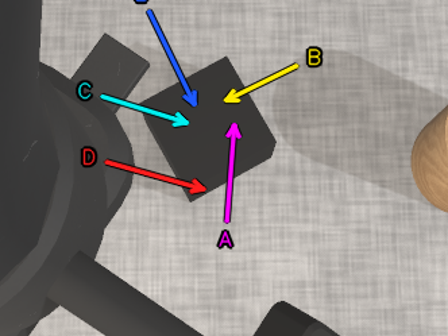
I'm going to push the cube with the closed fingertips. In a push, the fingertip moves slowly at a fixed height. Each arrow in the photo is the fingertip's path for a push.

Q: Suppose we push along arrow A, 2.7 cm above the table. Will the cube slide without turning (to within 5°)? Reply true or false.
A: false
